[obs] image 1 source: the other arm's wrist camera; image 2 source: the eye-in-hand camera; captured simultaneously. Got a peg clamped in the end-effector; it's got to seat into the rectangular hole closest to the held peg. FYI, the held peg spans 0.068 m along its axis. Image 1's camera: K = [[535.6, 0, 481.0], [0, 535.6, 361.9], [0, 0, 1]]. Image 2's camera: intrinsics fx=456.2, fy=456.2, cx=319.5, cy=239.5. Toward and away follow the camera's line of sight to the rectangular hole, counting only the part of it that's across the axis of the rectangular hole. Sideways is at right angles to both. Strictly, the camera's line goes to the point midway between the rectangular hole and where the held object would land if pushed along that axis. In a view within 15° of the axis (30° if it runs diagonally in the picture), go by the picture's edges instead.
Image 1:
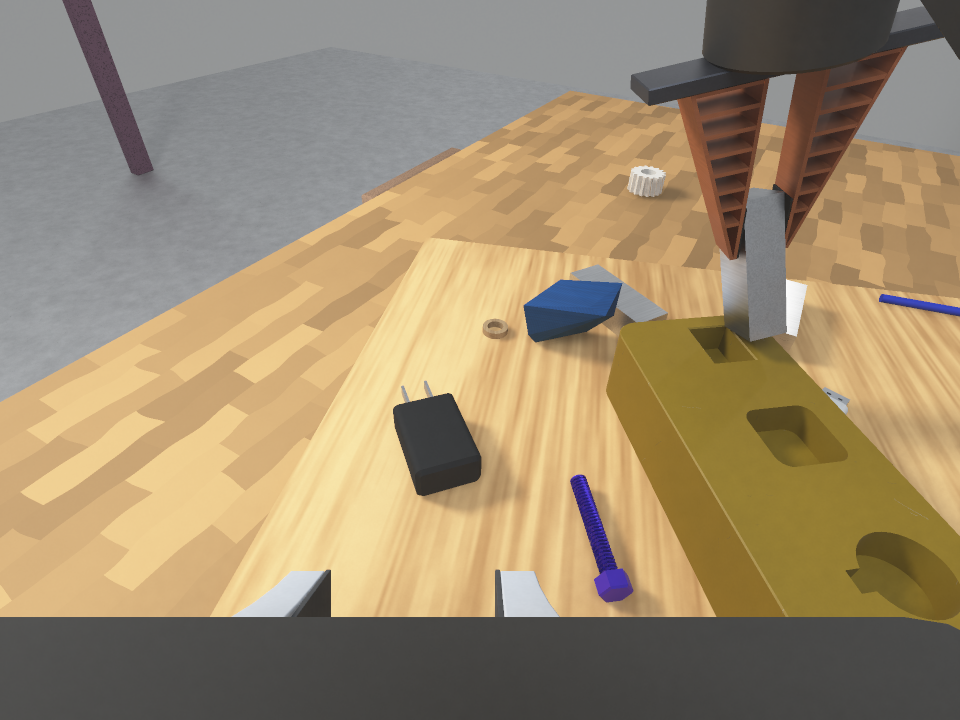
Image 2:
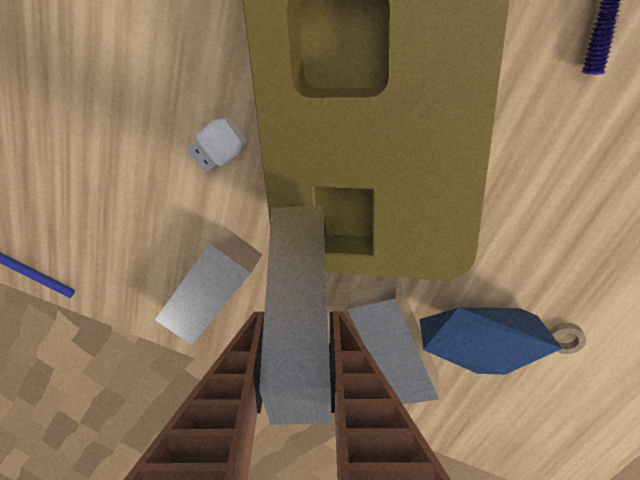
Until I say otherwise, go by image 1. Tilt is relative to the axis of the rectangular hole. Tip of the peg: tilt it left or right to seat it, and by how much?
Left by 21.9°

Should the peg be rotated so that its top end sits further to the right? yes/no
yes

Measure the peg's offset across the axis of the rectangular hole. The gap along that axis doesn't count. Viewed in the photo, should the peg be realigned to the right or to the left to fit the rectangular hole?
Left

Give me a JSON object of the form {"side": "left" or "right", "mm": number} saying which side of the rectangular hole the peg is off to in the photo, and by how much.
{"side": "right", "mm": 11.8}

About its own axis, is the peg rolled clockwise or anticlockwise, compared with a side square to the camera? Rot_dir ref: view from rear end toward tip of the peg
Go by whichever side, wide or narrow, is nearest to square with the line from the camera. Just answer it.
Anticlockwise

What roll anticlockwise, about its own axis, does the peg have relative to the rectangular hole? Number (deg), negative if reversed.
-2.9

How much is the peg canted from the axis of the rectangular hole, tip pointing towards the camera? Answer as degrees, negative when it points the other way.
7.0

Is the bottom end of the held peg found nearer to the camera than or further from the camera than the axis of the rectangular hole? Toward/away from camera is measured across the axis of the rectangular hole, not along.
Further

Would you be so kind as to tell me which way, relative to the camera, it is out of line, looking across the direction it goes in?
Away from the camera
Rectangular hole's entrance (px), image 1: [721, 343]
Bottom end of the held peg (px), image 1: [754, 329]
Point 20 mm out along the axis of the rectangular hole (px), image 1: [734, 311]
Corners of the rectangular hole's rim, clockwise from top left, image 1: [689, 328], [727, 325], [756, 358], [715, 362]
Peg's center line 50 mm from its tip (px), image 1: [750, 233]
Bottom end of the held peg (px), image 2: [299, 230]
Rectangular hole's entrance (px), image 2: [344, 222]
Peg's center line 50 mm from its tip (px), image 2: [298, 348]
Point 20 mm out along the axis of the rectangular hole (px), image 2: [334, 248]
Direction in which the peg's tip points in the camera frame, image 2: [-0.02, -0.75, 0.67]
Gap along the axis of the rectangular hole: 7.3 mm
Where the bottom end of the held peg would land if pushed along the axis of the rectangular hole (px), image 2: [304, 221]
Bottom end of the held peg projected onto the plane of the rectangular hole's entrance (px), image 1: [749, 340]

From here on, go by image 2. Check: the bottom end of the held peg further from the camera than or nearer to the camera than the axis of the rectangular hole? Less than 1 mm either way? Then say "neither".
Further

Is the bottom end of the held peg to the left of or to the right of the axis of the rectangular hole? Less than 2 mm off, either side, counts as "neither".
Left

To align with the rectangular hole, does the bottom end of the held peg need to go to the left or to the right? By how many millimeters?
Right, 14.4 mm

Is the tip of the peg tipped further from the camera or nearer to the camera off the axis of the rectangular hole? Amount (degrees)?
Nearer, 13.2°
